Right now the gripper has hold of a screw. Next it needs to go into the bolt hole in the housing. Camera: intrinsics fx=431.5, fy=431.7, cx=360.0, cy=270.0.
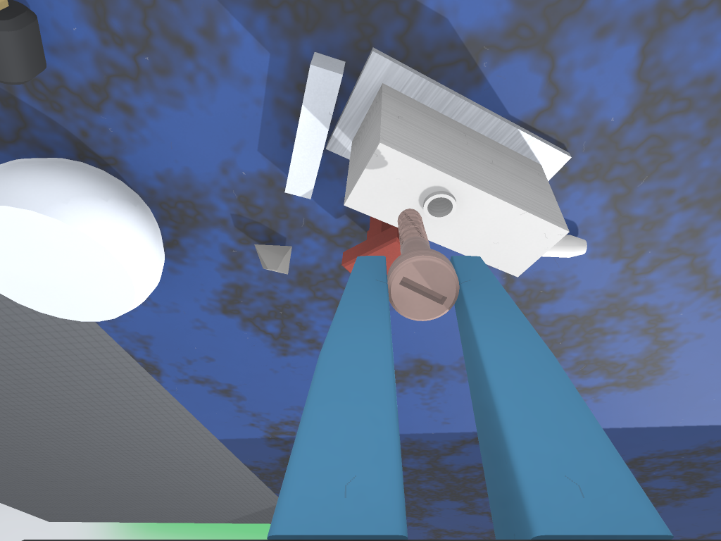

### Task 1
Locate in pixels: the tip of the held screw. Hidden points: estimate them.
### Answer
[409, 220]

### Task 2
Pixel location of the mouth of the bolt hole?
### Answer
[440, 207]

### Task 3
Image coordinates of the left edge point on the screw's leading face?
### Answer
[397, 221]

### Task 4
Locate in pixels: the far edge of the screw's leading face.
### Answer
[411, 231]

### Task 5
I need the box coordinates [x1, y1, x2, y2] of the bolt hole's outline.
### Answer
[427, 197, 452, 217]

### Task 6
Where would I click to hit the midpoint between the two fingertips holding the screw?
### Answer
[417, 263]

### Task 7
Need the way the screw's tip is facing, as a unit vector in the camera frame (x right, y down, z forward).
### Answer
[0.05, -0.38, 0.92]

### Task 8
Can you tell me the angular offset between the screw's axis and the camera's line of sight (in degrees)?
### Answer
16

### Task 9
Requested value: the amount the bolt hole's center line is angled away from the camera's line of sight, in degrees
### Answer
39

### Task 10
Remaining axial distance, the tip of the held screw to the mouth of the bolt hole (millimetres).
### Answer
9.4 mm

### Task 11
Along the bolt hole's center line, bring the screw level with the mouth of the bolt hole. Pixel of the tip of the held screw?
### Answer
[408, 202]

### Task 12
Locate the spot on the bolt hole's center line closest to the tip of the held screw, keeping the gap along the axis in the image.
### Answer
[442, 225]

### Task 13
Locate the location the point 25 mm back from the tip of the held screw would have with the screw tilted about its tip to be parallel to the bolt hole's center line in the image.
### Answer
[411, 276]

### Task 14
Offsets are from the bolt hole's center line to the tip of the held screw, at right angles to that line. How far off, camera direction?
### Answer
3.5 mm too close to the camera.

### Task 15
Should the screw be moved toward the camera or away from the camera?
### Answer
away from the camera

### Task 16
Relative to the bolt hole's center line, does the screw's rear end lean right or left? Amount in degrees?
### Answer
4° right

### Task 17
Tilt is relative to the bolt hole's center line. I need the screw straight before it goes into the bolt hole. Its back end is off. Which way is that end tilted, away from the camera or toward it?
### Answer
Toward the camera.

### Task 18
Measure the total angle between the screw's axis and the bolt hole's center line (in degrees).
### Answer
24
